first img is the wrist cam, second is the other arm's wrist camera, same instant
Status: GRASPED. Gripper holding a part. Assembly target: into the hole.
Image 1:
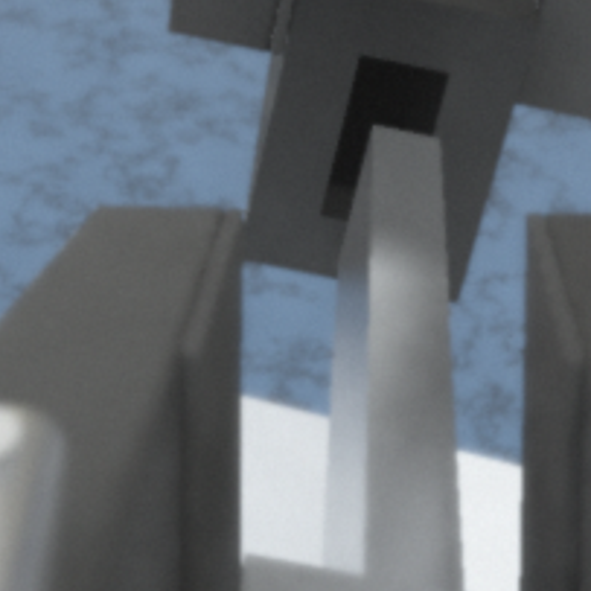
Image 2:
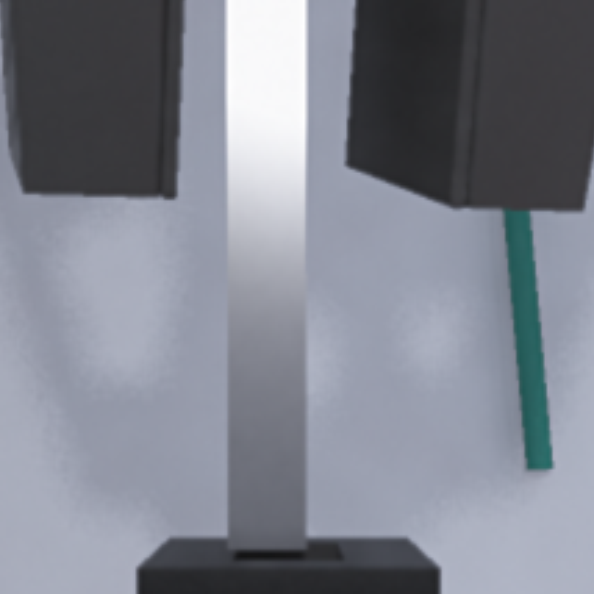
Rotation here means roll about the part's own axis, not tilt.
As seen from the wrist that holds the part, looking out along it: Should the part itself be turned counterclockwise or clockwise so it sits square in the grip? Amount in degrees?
12° counterclockwise
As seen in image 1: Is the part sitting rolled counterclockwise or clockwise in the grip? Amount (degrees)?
12° clockwise
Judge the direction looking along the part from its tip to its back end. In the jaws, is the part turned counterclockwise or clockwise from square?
counterclockwise
